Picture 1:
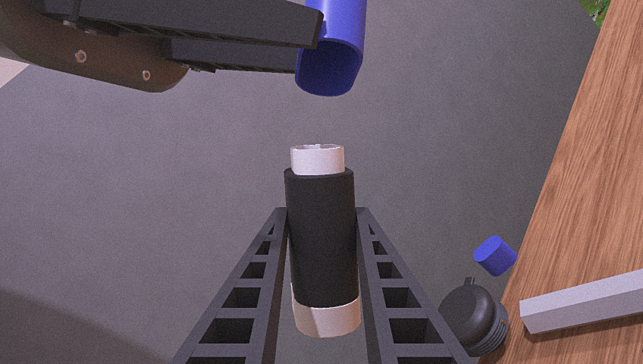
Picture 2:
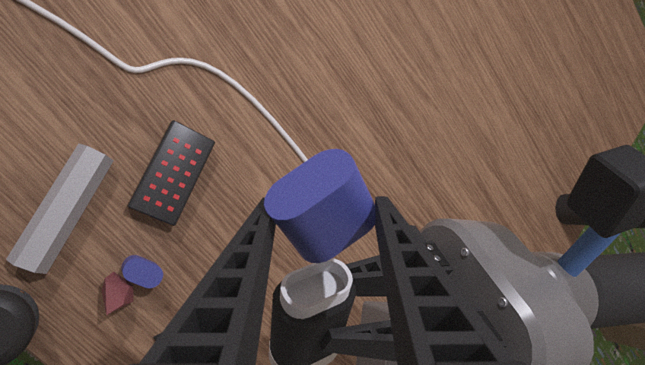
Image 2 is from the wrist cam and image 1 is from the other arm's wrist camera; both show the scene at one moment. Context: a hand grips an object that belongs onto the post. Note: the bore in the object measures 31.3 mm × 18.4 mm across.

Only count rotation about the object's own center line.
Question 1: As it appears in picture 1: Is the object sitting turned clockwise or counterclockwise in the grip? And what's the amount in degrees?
27.9 degrees clockwise

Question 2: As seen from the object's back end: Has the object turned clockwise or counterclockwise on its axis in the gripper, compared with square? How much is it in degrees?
27.9 degrees counterclockwise
